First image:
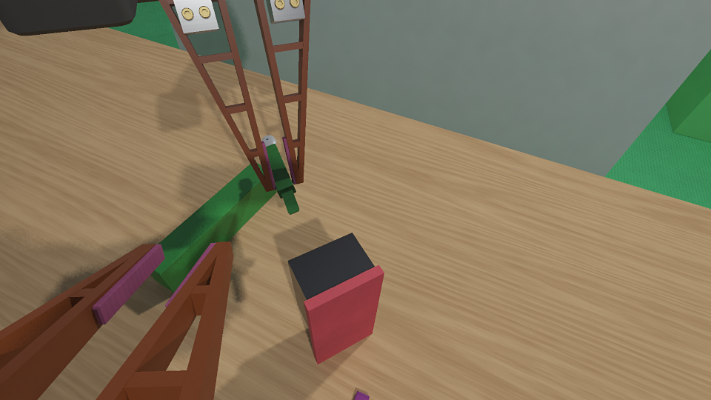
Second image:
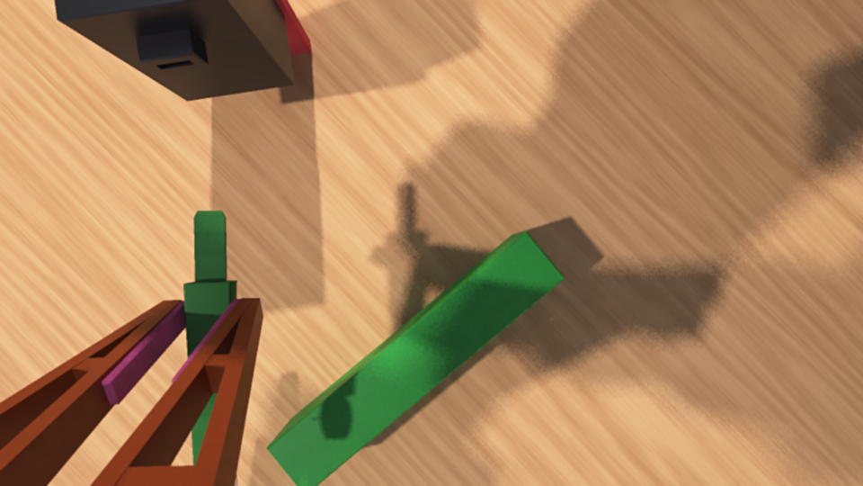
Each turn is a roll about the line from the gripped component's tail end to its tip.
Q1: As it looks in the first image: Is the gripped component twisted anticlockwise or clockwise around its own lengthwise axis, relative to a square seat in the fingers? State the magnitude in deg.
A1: anticlockwise, 12°
